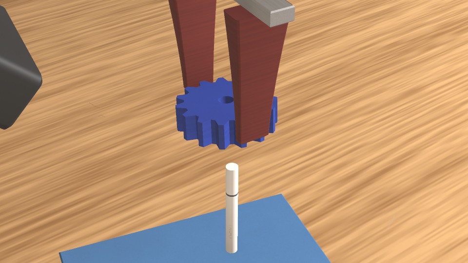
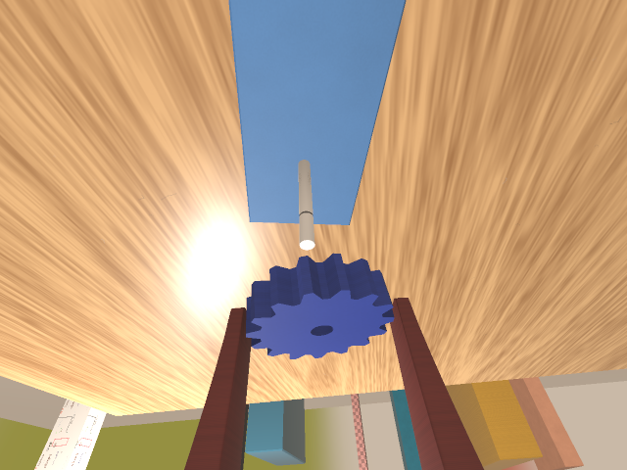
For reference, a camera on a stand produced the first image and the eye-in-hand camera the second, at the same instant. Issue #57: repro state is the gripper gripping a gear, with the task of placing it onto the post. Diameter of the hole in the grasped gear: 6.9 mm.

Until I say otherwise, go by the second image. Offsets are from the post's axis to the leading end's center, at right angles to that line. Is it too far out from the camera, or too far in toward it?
Too far in toward the camera, 1.3 mm.

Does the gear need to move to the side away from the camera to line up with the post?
Yes

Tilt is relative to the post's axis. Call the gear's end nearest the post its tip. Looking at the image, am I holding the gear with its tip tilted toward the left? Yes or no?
Yes

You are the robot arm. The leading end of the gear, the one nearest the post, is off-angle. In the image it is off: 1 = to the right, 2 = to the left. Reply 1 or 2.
2

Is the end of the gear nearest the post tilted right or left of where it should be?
left

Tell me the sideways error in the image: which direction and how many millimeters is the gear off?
Right, 2.4 mm

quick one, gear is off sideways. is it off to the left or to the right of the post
to the right
